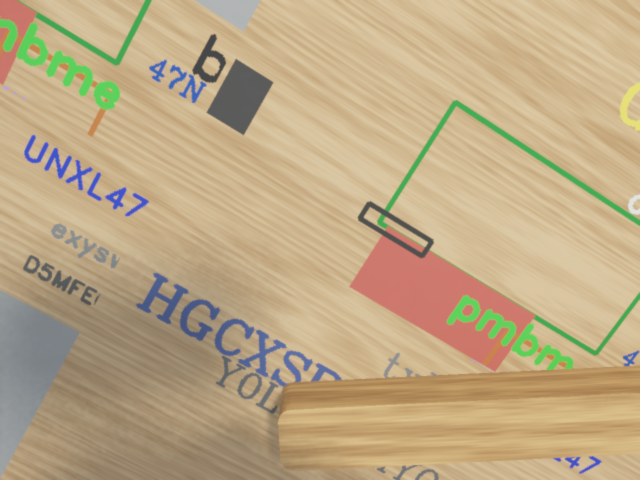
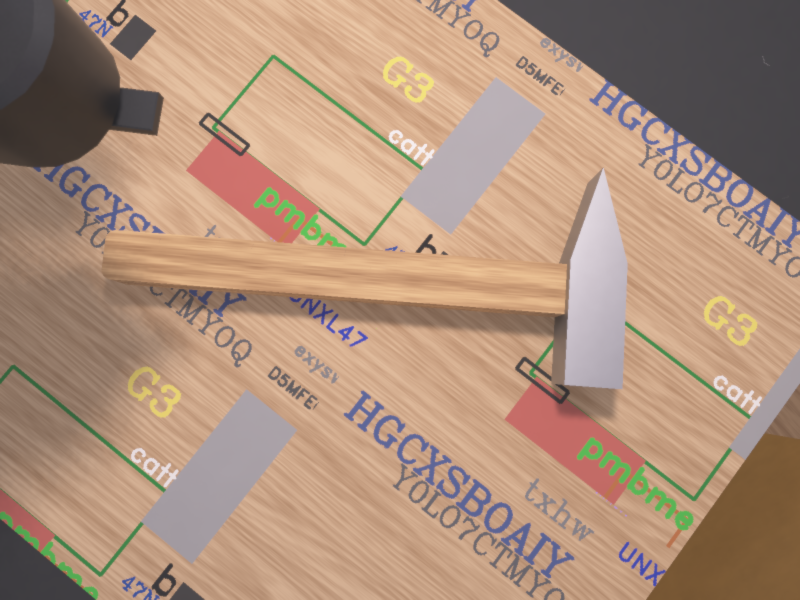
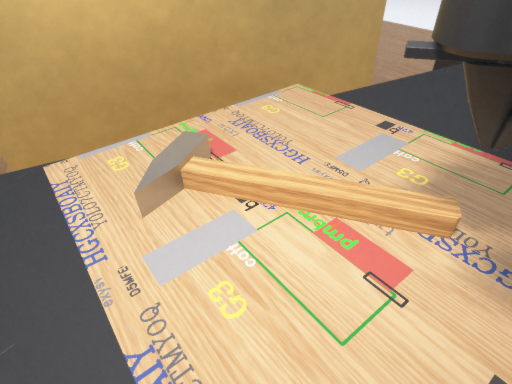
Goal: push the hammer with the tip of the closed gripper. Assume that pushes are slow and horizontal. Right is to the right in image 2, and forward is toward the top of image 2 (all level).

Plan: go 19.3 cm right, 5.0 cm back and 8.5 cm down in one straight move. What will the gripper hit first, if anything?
The hammer
